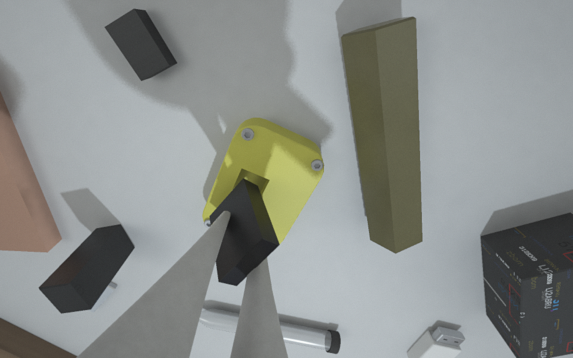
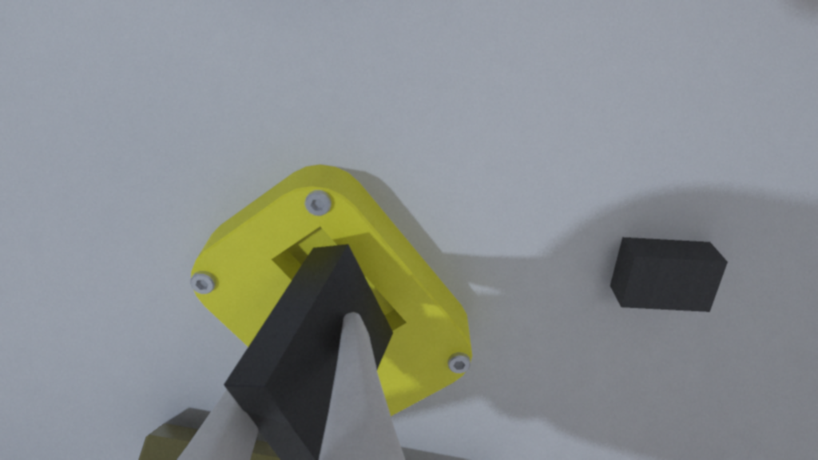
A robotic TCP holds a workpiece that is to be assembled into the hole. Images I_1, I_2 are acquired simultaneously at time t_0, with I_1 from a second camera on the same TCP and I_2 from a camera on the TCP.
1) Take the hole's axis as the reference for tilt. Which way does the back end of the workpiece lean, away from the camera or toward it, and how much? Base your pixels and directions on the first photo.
Away from the camera, 4 degrees.

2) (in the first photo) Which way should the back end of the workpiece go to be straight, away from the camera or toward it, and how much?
Toward the camera, 4 degrees.

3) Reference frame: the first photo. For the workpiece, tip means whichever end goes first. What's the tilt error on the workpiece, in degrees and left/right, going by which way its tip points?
20° left

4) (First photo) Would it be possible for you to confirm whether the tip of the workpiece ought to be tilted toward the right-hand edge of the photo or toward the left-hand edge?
It ought to be tilted toward the right-hand edge.

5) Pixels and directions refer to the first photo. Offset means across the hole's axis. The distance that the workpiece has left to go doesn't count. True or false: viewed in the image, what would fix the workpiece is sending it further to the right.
True

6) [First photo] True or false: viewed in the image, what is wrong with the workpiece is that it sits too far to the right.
False

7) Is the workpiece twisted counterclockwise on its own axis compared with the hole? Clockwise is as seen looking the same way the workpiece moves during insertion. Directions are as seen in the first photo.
No

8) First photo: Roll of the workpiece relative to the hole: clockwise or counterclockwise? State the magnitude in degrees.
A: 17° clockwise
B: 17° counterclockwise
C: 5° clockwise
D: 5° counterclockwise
A
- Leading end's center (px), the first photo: [233, 200]
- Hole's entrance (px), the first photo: [243, 200]
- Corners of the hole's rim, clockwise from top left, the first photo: [241, 168], [269, 179], [245, 228], [219, 218]
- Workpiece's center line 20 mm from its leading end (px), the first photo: [240, 231]
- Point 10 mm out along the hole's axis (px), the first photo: [240, 211]
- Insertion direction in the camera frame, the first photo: [0.01, -0.47, 0.88]
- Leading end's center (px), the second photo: [355, 290]
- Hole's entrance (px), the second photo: [340, 291]
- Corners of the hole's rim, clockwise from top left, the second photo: [270, 259], [320, 226], [406, 322], [359, 350]
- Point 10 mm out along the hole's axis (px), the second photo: [336, 317]
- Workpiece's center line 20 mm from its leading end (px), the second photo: [318, 359]
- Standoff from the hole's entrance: 4 mm
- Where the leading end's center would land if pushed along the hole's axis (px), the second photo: [356, 281]
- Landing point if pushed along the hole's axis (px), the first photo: [234, 196]
